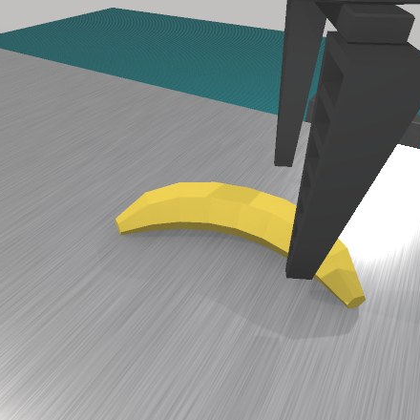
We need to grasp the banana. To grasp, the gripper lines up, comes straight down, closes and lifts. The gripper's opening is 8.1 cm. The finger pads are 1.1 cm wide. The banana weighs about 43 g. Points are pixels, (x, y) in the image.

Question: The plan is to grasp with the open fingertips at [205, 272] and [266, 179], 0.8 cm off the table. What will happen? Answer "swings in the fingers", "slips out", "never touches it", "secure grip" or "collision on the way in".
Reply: secure grip
